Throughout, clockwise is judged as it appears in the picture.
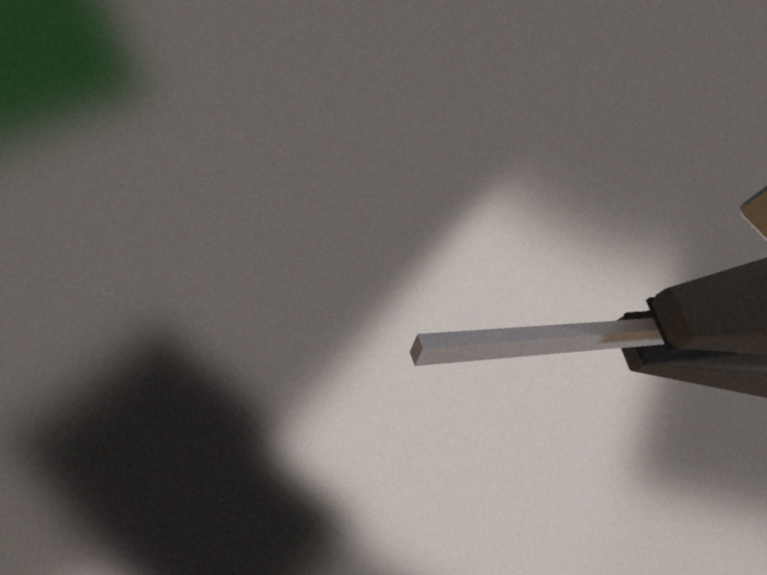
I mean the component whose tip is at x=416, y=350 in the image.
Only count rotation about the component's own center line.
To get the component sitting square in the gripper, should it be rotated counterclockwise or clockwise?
clockwise
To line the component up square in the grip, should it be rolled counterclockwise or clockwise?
clockwise
